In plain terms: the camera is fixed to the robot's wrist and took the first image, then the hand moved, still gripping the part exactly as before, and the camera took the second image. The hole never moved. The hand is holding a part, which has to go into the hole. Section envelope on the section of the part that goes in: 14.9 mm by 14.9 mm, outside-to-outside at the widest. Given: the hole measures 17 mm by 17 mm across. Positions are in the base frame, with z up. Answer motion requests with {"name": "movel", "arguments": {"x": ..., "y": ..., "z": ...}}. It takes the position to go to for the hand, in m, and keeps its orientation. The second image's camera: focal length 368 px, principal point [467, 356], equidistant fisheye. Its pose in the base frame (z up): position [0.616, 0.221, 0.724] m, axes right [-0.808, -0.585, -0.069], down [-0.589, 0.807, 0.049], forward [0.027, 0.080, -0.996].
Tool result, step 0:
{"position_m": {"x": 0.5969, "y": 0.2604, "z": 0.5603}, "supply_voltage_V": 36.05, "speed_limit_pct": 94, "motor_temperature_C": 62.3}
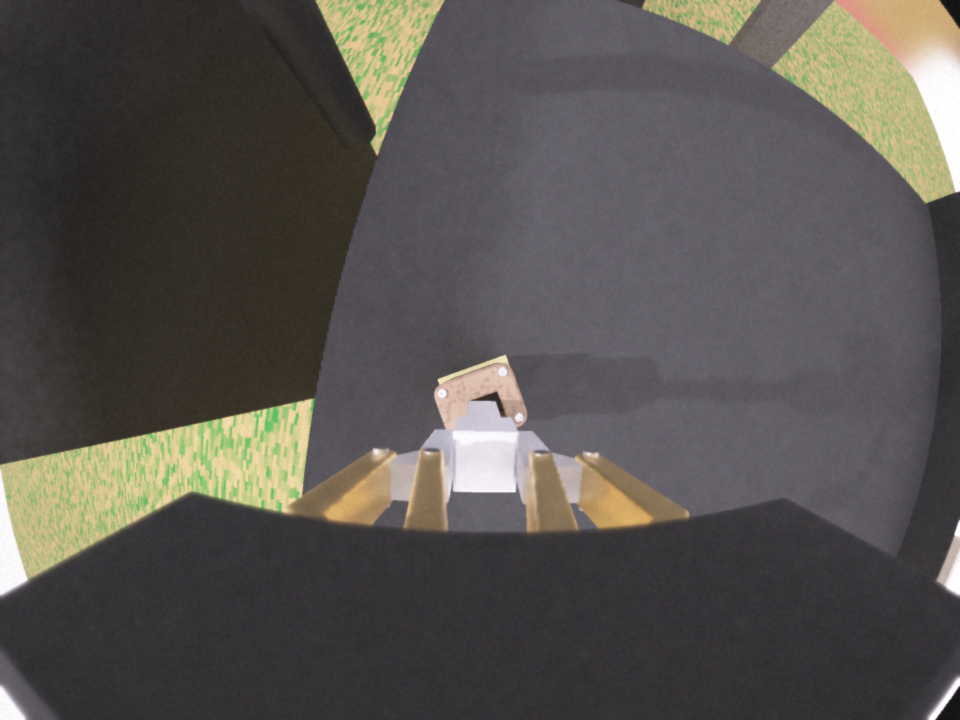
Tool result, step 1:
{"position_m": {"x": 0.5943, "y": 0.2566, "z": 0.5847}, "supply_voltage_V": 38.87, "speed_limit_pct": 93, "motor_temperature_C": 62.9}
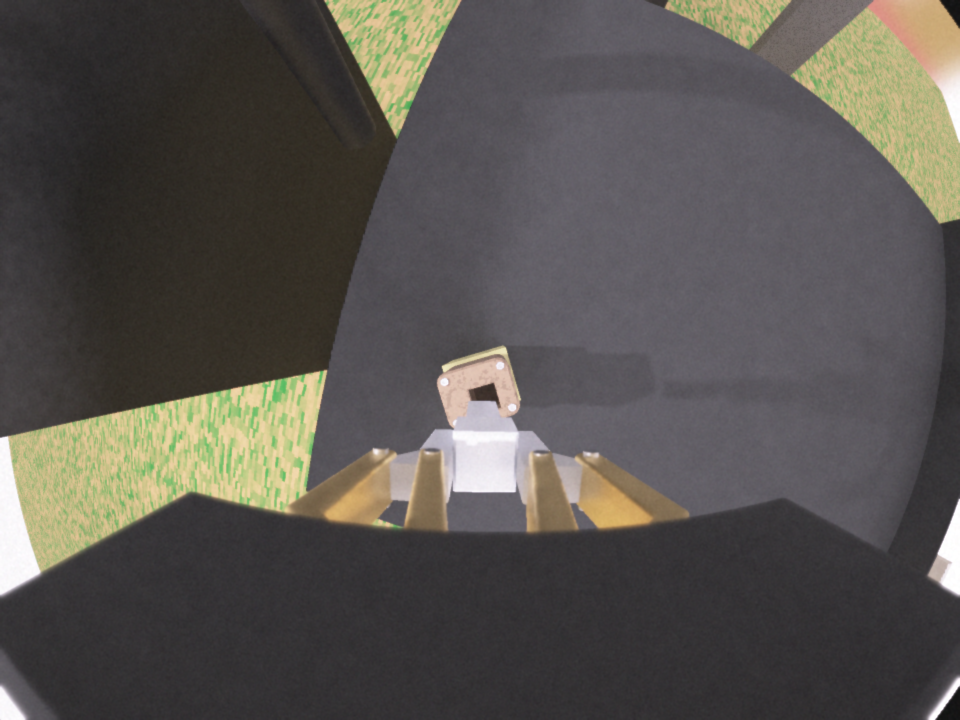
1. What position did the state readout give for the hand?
{"x": 0.5943, "y": 0.2566, "z": 0.5847}
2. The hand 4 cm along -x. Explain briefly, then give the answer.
Now at {"x": 0.5943, "y": 0.2566, "z": 0.5847}
Move by {"x": -0.0400, "y": 0.0000, "z": 0.0000}
x: 0.5943 - 0.0400 = 0.5543
y: 0.2566 + 0.0000 = 0.2566
z: 0.5847 + 0.0000 = 0.5847
Answer: {"name": "movel", "arguments": {"x": 0.5543, "y": 0.2566, "z": 0.5847}}
